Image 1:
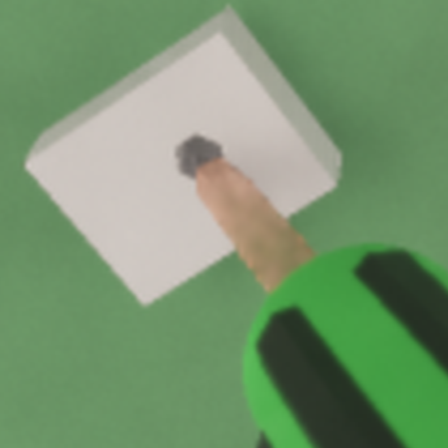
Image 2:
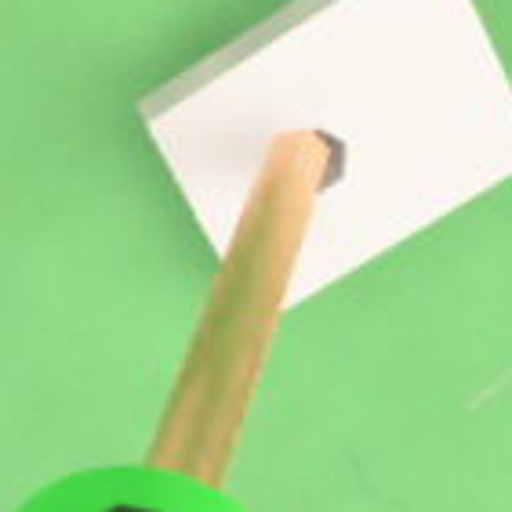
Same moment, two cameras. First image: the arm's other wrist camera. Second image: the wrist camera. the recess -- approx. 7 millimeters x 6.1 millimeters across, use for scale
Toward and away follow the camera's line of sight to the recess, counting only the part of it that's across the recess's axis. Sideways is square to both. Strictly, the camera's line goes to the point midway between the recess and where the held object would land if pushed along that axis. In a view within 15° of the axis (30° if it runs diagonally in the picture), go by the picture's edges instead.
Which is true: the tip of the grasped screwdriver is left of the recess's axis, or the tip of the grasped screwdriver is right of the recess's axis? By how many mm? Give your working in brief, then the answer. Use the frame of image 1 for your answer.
Tip at (217, 181), recess at (199, 158)
Gap along the axis ≈ 3.7 mm
Pushed straight in, it lands at (221, 169)
Its miss has a component of 24.1 px right
Scale that way ≈ 7.91 px/mm
Offset = 24.1 / 7.91 = 3.0 mm
Final answer: right, 3.0 mm

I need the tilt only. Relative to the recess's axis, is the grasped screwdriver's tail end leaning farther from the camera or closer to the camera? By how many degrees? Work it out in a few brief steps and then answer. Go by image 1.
Tip at (217, 181)
50 mm back along its center line: (298, 281)
If it were straight, that would be at (154, 376)
The difference has a component of 120.6 px closer to the camera
At about 8.45 px/mm, that's 120.6 / 8.45 = 14.3 mm
Its tail end leans asin(14.3 / 50) = 17° that way, so its tip points farther from the camera
Final answer: closer, 17 deg

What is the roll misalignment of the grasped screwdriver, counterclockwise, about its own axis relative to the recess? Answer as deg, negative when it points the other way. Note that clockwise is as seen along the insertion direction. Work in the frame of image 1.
-14

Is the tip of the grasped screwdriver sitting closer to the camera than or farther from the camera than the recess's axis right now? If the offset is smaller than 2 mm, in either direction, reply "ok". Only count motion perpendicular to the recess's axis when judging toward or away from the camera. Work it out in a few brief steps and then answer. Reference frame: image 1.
Image 1: tip at (217, 181), recess at (199, 158)
Image 2: tip at (297, 156), recess at (315, 162)
Let g be the gap along the axis, d the offset away from image 1's camera, and s the offset to the right in image 1
s ≈ 3.0 mm
In image 1 it looks 1.8 mm out along the axis: 0.42 g + 0.91 d - 0.01 s = 1.8
In image 2 it looks -1.7 mm out along the axis: 0.31 g - 0.38 d - 0.87 s = -1.7
Solving: g = 3.4 mm, d = 0.4 mm
Final answer: ok

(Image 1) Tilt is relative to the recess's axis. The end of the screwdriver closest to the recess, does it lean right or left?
It leans left.

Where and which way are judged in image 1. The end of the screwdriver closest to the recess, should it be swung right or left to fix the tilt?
It should be swung right.
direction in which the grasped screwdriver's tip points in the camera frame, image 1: [-0.30, -0.34, 0.89]
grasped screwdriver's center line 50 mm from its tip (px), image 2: (208, 402)
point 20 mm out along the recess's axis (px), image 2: (358, 212)
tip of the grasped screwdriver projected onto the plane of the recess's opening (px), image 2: (290, 147)
